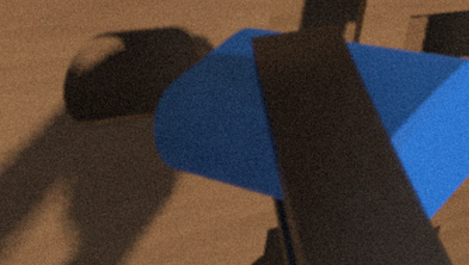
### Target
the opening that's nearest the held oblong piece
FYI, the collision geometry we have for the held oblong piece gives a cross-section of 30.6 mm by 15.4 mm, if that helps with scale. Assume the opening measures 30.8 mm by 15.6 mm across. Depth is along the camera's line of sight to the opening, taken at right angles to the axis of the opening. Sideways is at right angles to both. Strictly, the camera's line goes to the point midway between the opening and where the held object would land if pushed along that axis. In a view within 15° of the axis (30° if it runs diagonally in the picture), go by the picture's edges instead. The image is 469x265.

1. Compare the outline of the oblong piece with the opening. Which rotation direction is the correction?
Clockwise
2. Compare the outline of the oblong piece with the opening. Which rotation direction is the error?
Counterclockwise
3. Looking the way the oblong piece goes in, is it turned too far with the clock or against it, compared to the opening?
Against it
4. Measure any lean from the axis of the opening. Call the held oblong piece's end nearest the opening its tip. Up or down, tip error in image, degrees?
Down 9°
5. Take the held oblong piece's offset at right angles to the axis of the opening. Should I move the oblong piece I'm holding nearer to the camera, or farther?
I should move it nearer.
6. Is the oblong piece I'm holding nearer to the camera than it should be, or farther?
It's farther than it should be.
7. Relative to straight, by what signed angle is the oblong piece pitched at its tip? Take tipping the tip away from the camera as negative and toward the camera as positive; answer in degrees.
-4°
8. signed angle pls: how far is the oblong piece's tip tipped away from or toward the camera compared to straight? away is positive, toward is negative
+4°
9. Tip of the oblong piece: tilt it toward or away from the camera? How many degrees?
Toward, 4°
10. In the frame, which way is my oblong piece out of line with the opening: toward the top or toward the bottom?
top
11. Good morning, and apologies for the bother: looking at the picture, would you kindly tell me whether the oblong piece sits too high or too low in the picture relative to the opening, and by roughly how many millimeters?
Too high, by 2.2 mm
